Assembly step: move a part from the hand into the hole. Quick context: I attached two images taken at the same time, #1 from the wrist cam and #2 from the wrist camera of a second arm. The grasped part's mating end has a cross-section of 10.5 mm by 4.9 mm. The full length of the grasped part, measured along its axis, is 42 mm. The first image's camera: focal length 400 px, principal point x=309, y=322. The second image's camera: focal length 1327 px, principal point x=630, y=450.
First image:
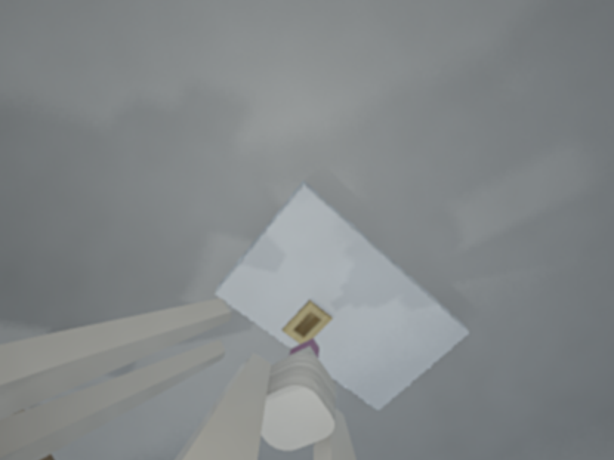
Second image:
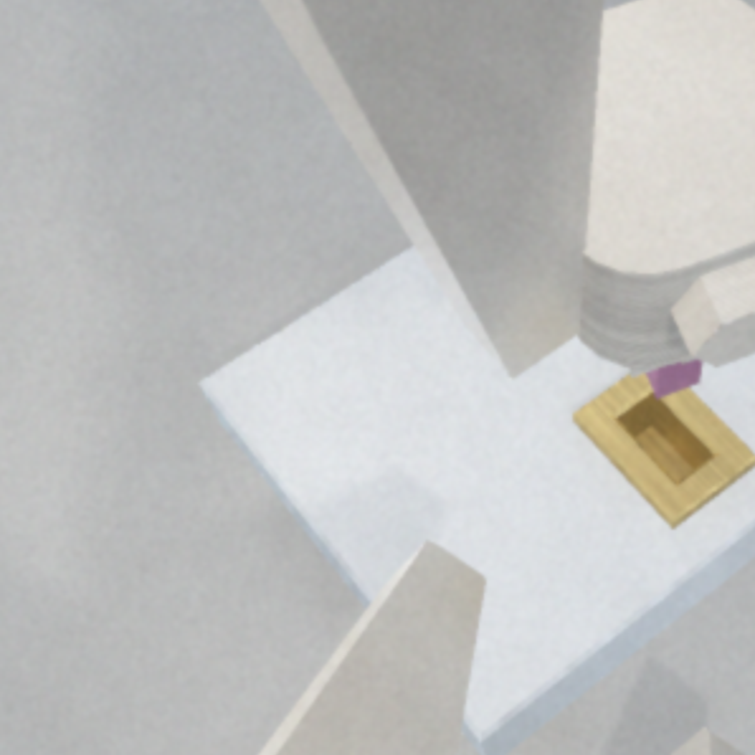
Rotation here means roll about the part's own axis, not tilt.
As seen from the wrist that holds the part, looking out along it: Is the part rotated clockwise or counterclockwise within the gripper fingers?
clockwise

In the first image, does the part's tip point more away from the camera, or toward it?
away
